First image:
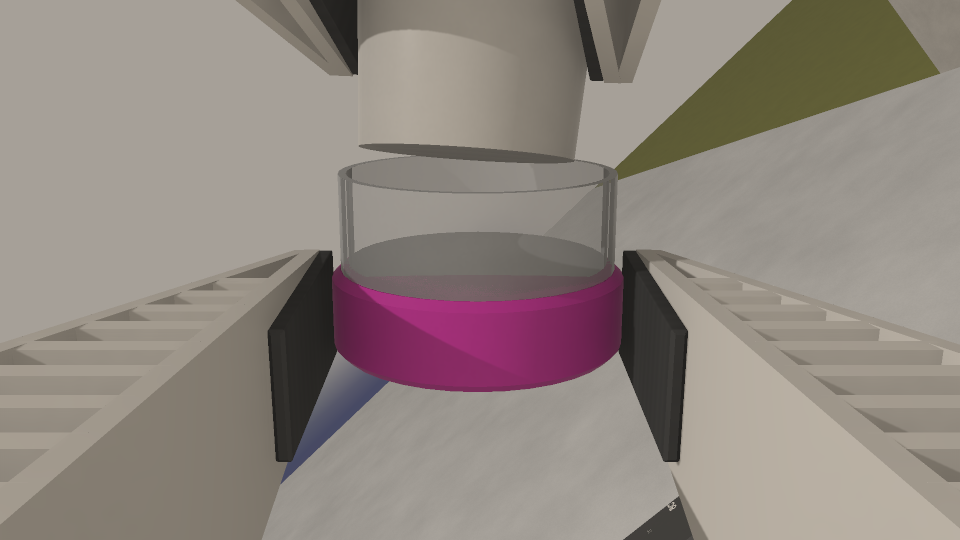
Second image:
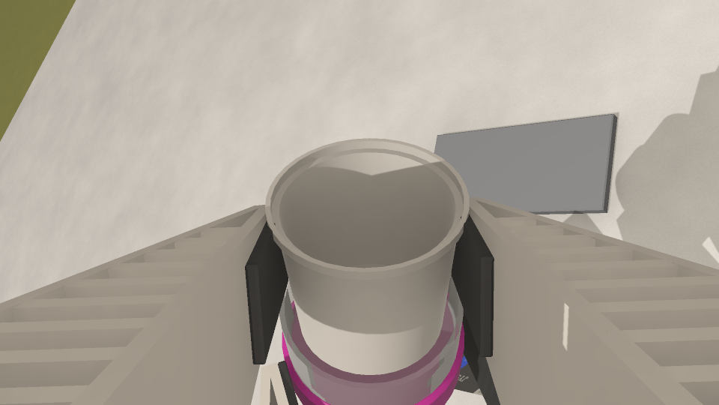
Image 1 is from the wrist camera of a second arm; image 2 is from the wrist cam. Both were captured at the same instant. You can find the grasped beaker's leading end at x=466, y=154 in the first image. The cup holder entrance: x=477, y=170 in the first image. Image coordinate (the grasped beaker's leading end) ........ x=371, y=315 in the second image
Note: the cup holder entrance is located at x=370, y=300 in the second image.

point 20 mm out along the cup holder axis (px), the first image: x=477, y=40
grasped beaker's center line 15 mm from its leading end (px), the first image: x=473, y=54
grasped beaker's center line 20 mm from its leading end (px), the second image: x=368, y=253
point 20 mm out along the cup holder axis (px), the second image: x=368, y=254
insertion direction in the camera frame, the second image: [0.04, 0.61, 0.79]
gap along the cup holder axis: 3.3 mm
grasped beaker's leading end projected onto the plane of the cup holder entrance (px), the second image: x=371, y=321
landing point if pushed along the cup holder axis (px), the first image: x=466, y=175

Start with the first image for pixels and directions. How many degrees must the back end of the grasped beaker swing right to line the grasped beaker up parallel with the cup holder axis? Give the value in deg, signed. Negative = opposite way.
-4

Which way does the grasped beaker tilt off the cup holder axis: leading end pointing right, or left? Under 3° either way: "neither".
left

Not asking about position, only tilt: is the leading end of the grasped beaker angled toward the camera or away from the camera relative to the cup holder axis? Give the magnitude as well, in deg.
10° toward

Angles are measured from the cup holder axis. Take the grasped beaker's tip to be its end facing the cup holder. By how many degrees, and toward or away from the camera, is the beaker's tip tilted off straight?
10 degrees, toward the camera.

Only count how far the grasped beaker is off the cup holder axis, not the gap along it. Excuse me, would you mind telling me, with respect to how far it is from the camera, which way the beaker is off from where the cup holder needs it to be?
Too near the camera

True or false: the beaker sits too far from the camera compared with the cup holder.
False

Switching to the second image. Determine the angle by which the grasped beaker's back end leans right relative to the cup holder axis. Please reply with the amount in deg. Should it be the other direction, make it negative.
1

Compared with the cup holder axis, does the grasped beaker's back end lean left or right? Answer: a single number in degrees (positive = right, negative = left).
1
